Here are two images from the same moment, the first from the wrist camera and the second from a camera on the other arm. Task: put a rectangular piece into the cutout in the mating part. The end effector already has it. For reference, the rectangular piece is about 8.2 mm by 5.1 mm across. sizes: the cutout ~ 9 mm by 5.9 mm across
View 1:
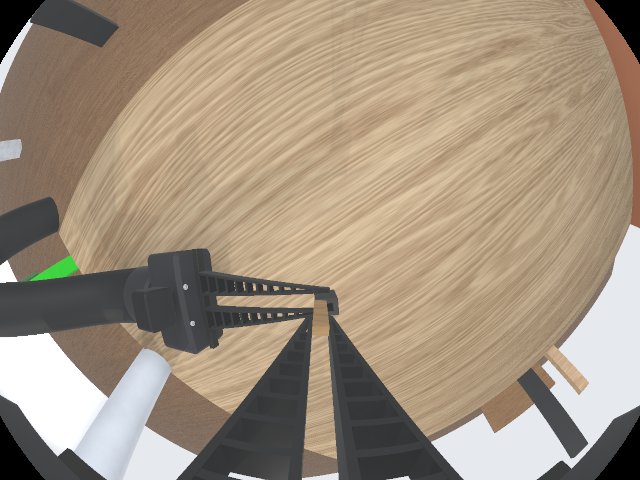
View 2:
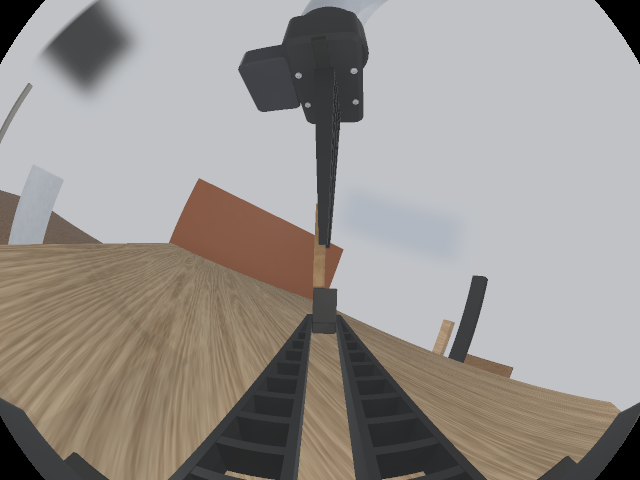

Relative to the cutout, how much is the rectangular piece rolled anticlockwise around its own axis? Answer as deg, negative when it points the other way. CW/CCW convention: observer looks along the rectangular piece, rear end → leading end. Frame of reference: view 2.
-9
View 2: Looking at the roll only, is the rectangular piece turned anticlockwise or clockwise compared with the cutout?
Clockwise
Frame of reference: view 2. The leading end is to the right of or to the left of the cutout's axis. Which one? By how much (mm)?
Left, 3.6 mm
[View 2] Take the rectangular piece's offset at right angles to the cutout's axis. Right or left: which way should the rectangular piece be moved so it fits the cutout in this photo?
right
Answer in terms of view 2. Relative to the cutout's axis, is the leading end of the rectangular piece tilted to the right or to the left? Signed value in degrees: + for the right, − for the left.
0
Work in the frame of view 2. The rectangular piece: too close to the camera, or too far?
Too close
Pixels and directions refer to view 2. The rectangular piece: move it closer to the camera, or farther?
Farther
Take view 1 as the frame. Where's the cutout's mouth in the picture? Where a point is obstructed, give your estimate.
[327, 307]
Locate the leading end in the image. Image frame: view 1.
[320, 303]
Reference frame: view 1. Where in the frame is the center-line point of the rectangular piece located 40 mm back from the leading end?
[320, 326]
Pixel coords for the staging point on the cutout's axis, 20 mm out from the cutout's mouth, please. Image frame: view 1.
[329, 317]
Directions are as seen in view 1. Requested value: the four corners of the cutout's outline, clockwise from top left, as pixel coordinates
[320, 304], [333, 302], [333, 310], [320, 312]
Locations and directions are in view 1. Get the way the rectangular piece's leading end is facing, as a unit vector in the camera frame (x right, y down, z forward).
[0.00, -0.01, 1.00]
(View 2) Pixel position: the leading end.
[318, 286]
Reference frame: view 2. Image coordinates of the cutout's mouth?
[325, 288]
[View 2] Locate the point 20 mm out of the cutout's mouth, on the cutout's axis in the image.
[326, 253]
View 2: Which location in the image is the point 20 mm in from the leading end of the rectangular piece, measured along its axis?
[319, 250]
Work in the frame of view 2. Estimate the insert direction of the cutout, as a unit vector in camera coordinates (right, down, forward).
[-0.04, 0.98, -0.21]
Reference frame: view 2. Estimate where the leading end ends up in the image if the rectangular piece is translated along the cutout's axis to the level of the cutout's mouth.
[318, 288]
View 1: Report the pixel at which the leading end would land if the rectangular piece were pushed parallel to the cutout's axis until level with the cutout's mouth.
[320, 303]
